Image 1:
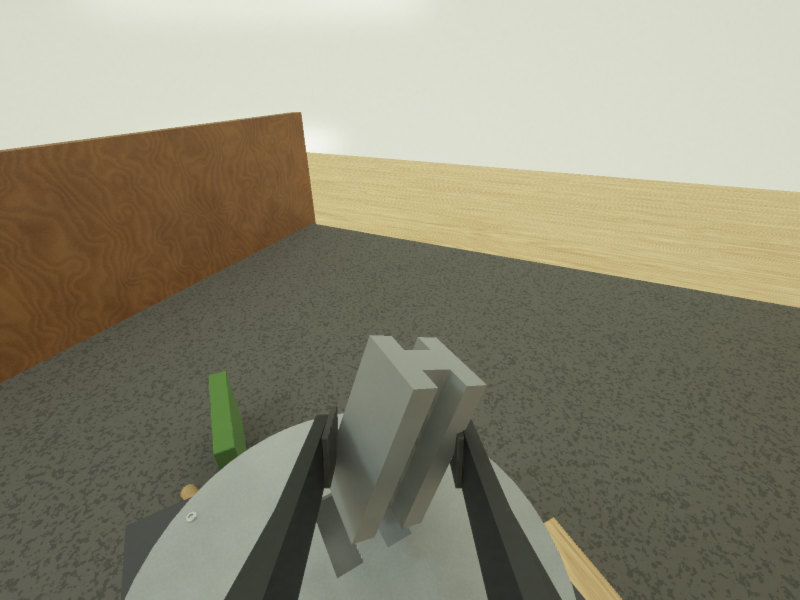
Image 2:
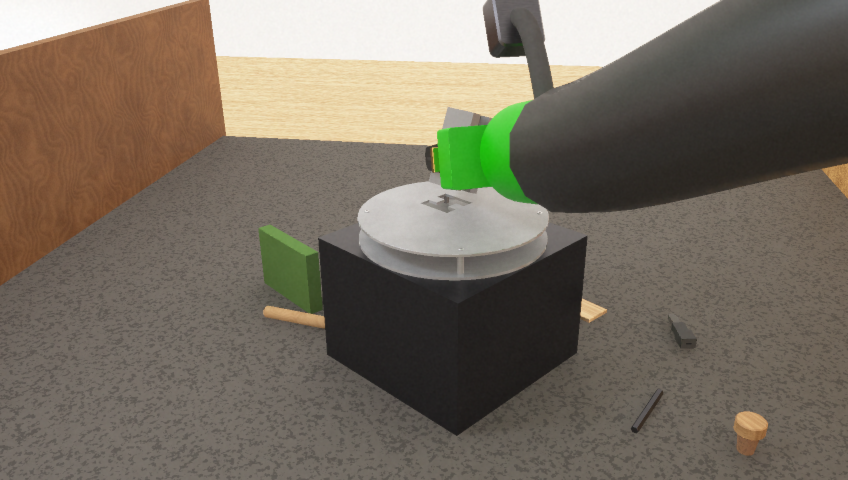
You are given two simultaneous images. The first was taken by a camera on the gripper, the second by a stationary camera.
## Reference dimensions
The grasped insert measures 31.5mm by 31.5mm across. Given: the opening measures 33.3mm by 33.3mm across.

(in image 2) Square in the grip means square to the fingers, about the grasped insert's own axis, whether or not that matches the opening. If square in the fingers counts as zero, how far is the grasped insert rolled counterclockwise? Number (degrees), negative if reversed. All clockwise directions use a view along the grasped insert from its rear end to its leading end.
29
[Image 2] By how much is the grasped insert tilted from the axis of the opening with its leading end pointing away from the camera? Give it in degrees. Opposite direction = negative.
-17
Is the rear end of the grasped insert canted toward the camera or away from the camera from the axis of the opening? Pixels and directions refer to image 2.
Away
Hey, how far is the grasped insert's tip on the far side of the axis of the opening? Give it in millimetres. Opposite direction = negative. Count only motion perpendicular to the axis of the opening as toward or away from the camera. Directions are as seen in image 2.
2
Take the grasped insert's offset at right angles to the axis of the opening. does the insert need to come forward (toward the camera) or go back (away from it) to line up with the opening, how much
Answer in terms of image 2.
forward, 2 mm
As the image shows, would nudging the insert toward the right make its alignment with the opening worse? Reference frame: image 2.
Yes
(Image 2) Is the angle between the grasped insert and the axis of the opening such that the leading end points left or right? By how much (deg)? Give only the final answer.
Left, 14°
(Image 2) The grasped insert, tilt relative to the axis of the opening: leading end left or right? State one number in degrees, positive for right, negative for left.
-14
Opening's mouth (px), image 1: [358, 517]
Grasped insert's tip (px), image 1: [371, 498]
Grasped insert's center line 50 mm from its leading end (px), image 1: [410, 401]
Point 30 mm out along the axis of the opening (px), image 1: [353, 476]
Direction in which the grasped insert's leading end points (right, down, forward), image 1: [-0.31, 0.89, 0.33]
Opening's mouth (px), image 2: [446, 203]
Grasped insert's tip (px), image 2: [452, 187]
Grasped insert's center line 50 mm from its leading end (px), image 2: [466, 133]
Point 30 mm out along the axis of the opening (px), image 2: [446, 171]
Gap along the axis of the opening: 14 mm
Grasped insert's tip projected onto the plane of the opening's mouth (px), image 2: [452, 201]
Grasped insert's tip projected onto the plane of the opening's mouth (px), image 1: [372, 516]
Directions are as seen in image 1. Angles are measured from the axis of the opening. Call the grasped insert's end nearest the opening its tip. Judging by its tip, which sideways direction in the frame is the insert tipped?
Left
